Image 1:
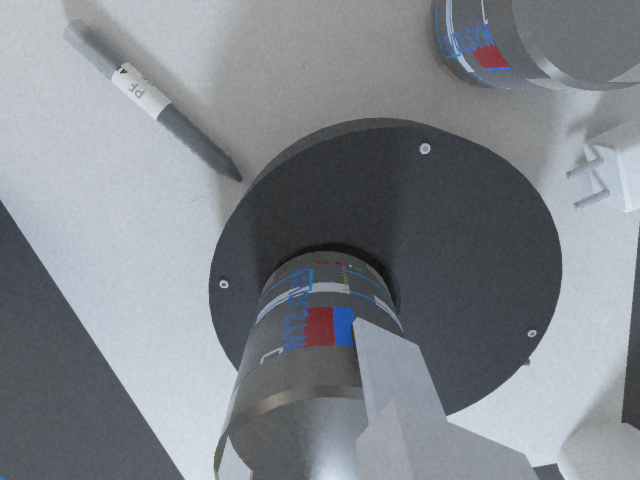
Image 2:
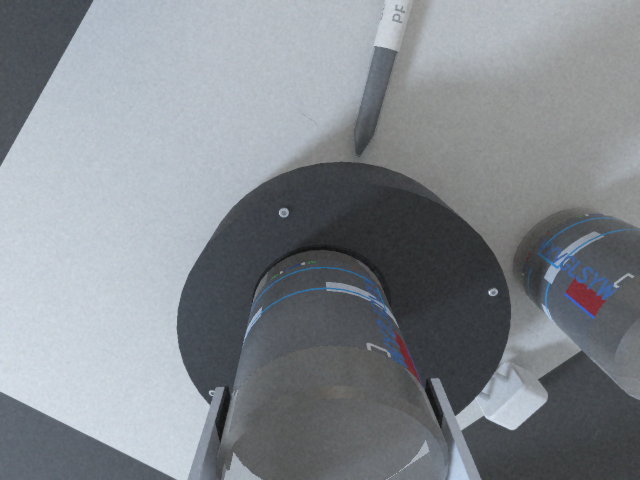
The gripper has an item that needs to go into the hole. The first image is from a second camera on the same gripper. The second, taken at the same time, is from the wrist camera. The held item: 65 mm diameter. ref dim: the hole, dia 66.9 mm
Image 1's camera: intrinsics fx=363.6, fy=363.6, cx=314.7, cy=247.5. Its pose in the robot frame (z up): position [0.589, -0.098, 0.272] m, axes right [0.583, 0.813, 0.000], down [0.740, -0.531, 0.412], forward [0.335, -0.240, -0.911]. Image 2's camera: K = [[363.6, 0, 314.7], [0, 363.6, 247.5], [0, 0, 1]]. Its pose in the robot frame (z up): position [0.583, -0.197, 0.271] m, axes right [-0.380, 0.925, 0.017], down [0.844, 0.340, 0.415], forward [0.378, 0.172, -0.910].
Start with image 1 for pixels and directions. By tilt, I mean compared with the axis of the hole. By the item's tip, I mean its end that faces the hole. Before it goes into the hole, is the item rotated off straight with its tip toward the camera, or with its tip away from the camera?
It's rotated with its tip away from the camera.
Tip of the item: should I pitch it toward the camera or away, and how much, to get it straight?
Toward, 2°
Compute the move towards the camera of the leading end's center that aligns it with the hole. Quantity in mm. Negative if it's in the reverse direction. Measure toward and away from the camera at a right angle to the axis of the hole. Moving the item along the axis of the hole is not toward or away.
-1
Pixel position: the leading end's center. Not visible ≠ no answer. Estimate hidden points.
(325, 309)
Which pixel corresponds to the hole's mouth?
(331, 304)
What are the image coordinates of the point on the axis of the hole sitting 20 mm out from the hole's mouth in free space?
(332, 329)
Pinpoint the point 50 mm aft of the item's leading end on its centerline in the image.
(327, 383)
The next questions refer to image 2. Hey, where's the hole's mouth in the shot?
(321, 307)
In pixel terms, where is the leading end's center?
(319, 308)
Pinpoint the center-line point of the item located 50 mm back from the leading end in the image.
(325, 382)
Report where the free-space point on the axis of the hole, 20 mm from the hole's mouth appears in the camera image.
(323, 332)
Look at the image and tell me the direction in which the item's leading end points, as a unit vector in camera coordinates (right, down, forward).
[-0.04, -0.39, 0.92]
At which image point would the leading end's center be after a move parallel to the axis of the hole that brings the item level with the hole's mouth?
(319, 303)
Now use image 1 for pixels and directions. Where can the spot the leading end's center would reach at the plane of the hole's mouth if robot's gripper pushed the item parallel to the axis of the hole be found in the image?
(324, 304)
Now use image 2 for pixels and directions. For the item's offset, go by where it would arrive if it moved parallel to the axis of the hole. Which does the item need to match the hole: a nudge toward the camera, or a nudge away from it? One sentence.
It needs a nudge away from the camera.
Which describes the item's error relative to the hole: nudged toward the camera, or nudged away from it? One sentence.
It's nudged toward the camera.
